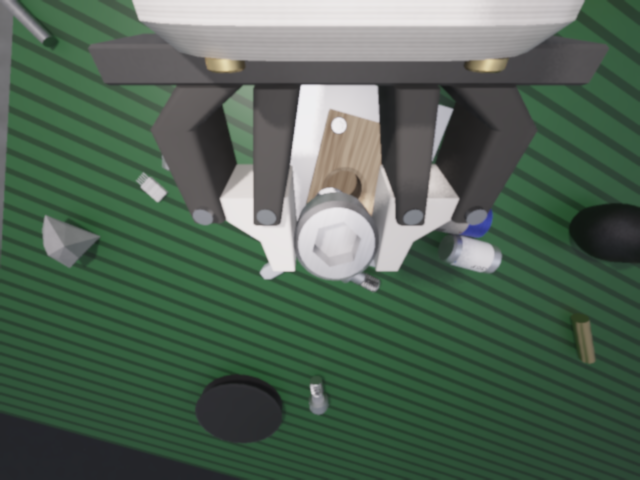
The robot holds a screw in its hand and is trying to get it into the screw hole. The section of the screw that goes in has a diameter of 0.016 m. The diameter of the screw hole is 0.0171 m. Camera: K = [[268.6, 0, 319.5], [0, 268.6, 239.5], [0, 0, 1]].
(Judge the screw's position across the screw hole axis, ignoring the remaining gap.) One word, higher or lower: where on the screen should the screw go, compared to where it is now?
higher
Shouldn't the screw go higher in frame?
Yes
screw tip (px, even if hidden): [330, 204]
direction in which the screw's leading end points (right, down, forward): [0.00, -0.37, 0.93]
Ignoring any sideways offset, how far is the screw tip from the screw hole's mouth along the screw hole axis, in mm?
Can't tell exactly from nearly end-on: roughly 2 to 16 mm. A side view would settle it.
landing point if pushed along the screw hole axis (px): [329, 200]
